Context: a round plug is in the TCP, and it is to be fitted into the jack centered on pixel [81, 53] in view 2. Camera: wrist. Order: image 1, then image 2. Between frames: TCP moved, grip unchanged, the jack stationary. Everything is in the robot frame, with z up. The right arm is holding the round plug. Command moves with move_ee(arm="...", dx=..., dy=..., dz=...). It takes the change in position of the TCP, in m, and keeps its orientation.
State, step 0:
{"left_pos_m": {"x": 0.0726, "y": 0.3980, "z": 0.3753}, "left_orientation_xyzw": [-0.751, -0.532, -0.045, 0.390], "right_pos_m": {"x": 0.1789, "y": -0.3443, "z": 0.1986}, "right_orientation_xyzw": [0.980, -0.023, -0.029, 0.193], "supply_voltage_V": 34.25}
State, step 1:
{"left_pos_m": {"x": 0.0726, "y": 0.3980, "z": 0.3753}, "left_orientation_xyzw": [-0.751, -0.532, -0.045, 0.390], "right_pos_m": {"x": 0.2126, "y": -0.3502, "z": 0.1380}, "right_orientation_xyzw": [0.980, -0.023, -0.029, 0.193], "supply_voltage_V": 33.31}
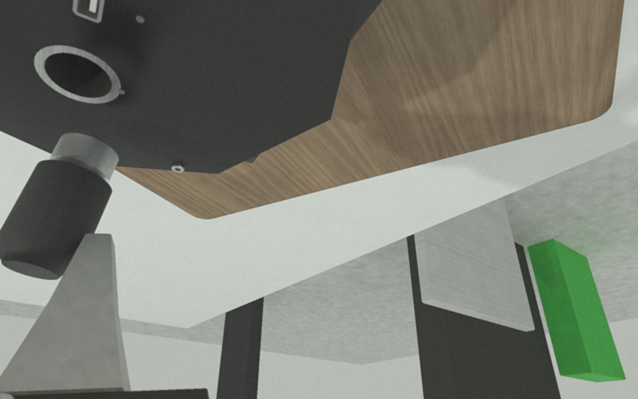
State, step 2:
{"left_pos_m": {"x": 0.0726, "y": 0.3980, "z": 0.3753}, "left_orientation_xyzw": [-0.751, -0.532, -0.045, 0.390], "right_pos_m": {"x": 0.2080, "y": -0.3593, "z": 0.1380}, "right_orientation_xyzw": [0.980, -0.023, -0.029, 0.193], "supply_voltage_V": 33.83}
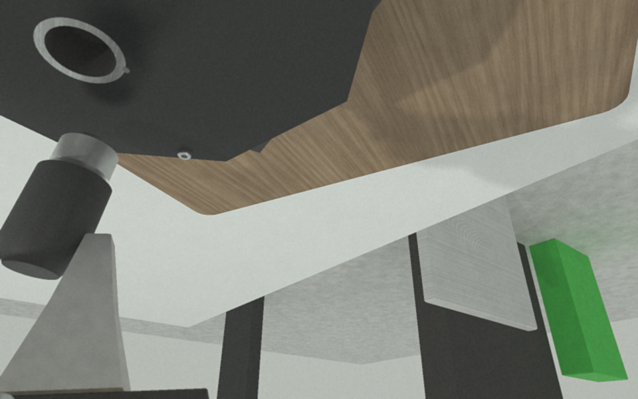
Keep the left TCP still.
move_ee(arm="left", dx=0.0000, dy=0.0000, dz=0.0000)

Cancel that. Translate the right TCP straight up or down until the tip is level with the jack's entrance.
move_ee(arm="right", dx=0.0000, dy=0.0000, dz=-0.0109)
